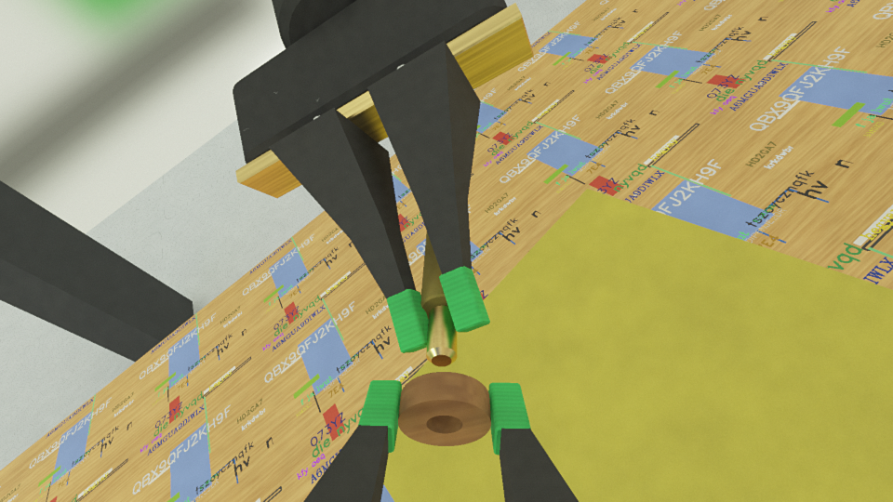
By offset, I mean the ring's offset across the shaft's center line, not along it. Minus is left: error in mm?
1.2 mm
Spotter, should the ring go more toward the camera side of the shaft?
Yes
